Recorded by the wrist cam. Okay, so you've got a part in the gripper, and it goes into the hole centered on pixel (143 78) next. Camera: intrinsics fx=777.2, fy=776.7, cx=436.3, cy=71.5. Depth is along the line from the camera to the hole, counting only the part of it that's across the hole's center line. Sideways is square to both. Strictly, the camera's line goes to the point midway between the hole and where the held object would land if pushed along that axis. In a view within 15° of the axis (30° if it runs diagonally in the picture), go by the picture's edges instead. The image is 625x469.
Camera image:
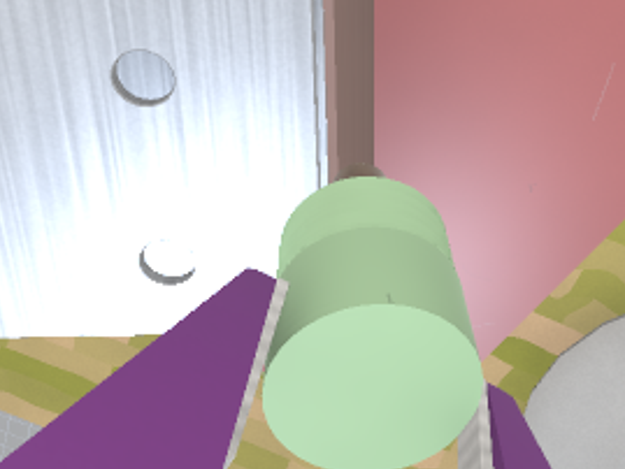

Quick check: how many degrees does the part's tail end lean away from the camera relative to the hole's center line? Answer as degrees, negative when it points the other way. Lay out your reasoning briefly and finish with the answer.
Tip at (359, 186)
30 mm back along its center line: (368, 307)
If it were straight, that would be at (352, 310)
The difference has a component of 7.0 px closer to the camera
At about 6.43 px/mm, that's 7.0 / 6.43 = 1.1 mm
Its tail end leans asin(1.1 / 30) = 2° that way, so its tip points farther from the camera
Answer: -2
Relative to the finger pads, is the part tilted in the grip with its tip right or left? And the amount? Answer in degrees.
Left, 8 deg
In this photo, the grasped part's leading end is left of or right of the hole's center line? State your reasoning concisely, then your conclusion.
Tip at (359, 186), hole at (143, 78)
Gap along the axis ≈ 9.2 mm
Pushed straight in, it lands at (361, 158)
Its miss has a component of 232.2 px right
Scale that way ≈ 6.03 px/mm
Offset = 232.2 / 6.03 = 38.5 mm
Answer: Right
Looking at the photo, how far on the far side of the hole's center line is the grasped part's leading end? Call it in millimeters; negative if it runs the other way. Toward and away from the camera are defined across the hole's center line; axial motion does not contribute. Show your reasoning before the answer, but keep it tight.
Tip at (359, 186), hole at (143, 78)
Gap along the axis ≈ 9.2 mm
Pushed straight in, it lands at (361, 158)
Its miss has a component of 11.4 px farther from the camera
Scale that way ≈ 5.24 px/mm
Offset = 11.4 / 5.24 = 2.2 mm
Answer: 2.2
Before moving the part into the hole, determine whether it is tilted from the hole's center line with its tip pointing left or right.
Left
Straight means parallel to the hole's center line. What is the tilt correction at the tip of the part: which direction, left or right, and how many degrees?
Right, 3°
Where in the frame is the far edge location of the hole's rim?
(136, 104)
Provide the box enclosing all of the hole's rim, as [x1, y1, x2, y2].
[112, 51, 173, 105]
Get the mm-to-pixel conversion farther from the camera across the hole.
5.4
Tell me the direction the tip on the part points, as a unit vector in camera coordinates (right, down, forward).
[-0.13, -0.38, 0.92]
